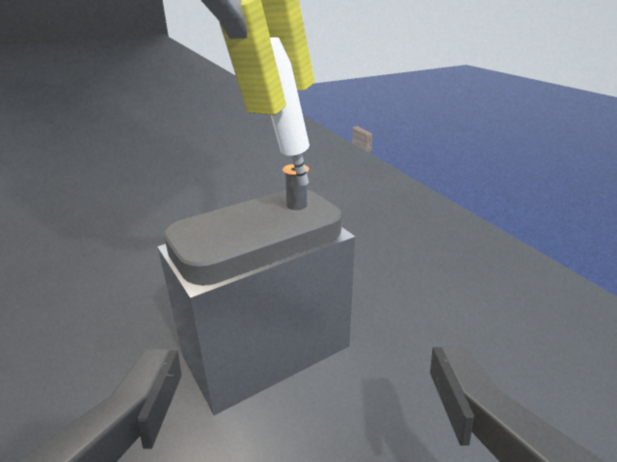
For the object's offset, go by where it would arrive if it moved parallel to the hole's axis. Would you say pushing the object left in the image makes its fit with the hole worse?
No

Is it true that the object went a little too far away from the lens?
No

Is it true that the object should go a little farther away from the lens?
Yes

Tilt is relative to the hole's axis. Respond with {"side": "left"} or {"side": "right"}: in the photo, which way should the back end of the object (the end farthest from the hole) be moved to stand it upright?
{"side": "right"}

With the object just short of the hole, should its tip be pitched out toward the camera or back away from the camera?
Out toward the camera
